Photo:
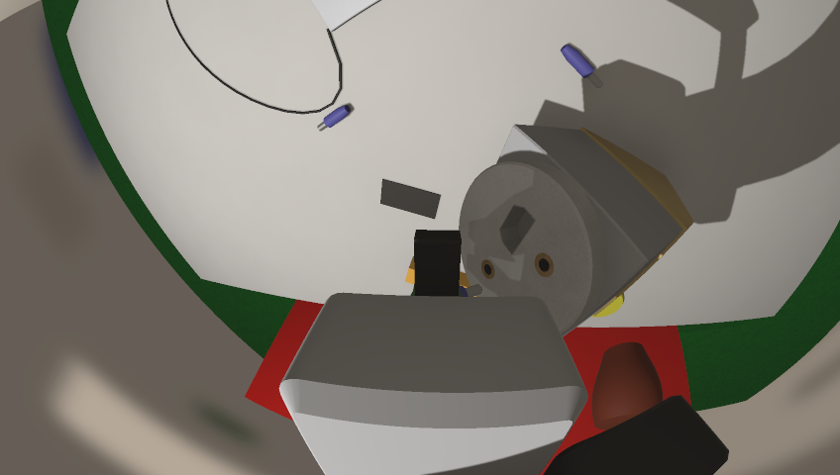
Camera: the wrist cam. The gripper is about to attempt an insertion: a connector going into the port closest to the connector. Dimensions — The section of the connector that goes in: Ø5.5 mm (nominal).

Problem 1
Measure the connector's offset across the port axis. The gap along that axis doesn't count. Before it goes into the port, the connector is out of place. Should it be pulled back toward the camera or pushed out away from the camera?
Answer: Pushed out
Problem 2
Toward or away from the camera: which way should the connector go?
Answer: Away from the camera
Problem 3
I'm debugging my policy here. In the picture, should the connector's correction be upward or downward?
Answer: Upward
